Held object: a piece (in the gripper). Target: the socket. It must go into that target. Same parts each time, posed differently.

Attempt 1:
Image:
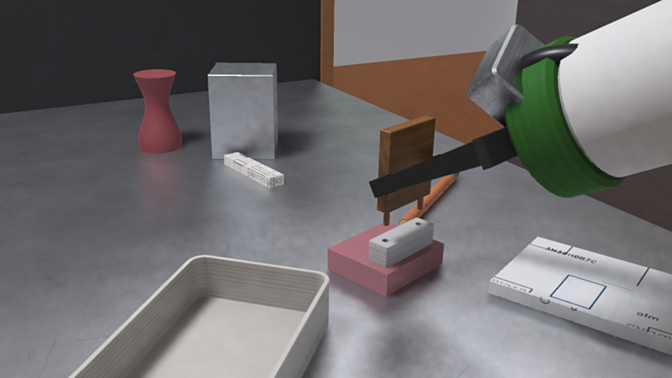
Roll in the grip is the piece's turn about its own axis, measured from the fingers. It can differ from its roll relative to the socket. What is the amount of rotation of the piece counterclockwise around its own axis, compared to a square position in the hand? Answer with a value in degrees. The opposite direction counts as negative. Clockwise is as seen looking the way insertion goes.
0
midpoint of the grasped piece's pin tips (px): (403, 217)
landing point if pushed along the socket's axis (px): (402, 231)
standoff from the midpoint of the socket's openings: 11.1 mm

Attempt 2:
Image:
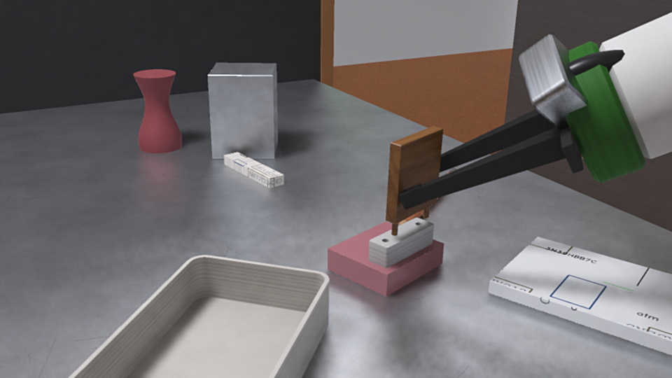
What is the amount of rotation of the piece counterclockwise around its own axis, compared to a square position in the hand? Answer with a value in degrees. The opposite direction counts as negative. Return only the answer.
-27
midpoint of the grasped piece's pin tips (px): (410, 226)
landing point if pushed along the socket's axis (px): (410, 229)
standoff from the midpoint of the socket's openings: 2.9 mm

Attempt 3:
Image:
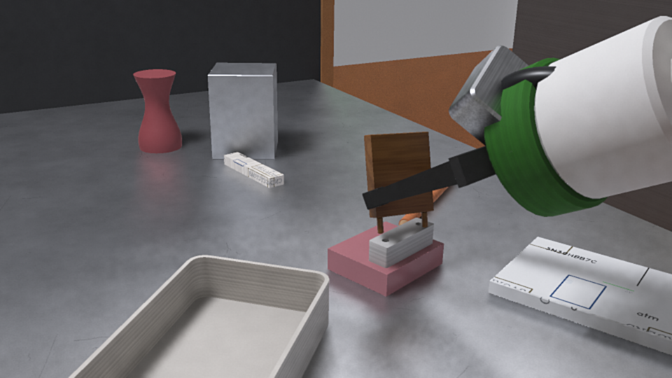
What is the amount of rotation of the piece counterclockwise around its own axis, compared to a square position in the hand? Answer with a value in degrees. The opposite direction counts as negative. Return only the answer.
-11
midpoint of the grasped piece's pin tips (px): (403, 230)
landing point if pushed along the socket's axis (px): (403, 233)
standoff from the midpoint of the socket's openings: 2.4 mm

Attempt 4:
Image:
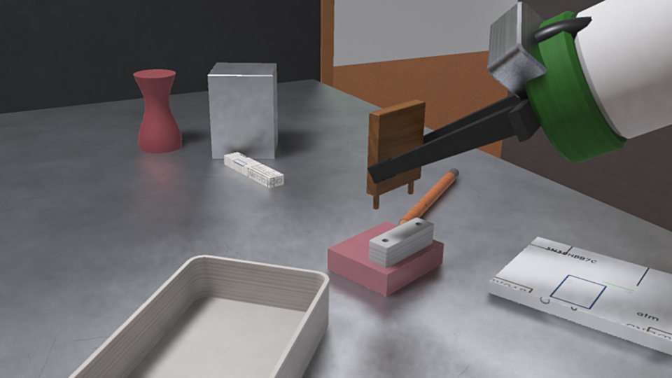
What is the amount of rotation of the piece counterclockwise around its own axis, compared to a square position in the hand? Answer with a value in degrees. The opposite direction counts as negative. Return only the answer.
-16
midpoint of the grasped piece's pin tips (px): (393, 201)
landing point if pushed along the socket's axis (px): (392, 228)
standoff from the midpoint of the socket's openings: 20.6 mm

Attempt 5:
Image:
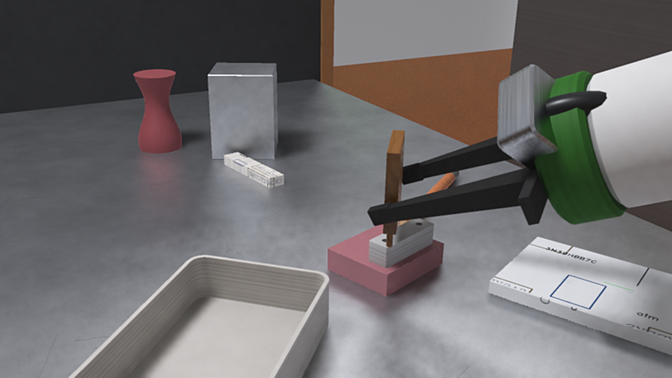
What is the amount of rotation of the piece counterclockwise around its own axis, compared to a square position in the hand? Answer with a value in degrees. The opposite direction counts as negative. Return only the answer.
16
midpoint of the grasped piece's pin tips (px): (391, 234)
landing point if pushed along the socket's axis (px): (391, 236)
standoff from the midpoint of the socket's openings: 1.8 mm

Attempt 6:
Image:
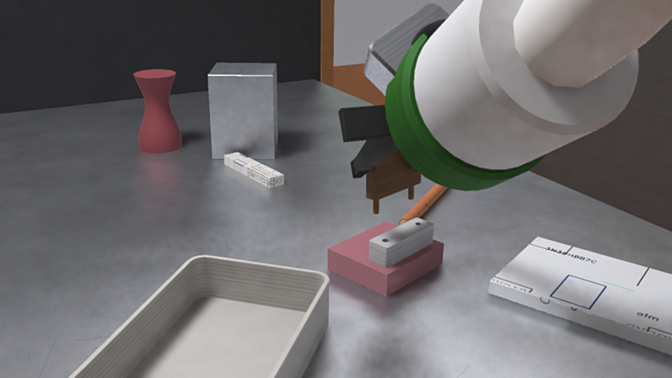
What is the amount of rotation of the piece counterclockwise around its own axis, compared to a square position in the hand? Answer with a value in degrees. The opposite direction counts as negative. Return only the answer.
29
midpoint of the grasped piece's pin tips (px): (393, 206)
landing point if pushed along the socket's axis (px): (392, 231)
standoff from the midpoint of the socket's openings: 19.1 mm

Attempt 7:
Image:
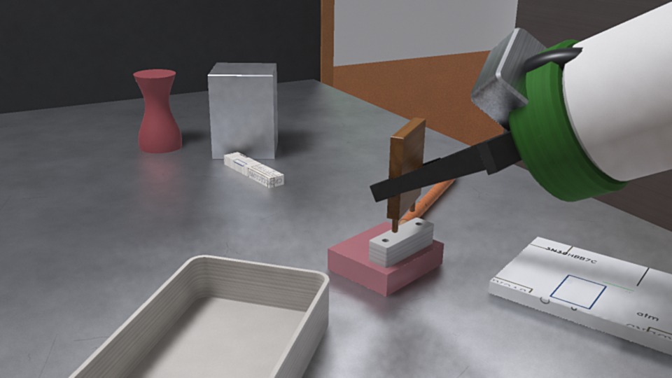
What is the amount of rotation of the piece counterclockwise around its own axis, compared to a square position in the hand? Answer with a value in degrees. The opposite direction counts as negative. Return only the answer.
18
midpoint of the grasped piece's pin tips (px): (403, 221)
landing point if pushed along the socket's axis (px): (402, 234)
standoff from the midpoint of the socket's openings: 9.8 mm

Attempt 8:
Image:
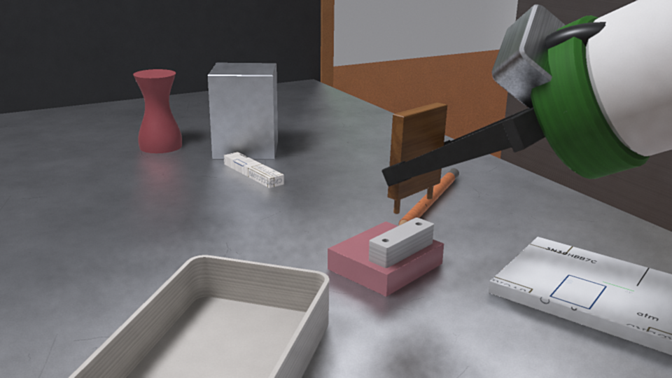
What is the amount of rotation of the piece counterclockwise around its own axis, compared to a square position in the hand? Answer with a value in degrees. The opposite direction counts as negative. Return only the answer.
-3
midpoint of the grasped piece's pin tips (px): (413, 205)
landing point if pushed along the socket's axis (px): (411, 235)
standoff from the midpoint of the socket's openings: 21.7 mm
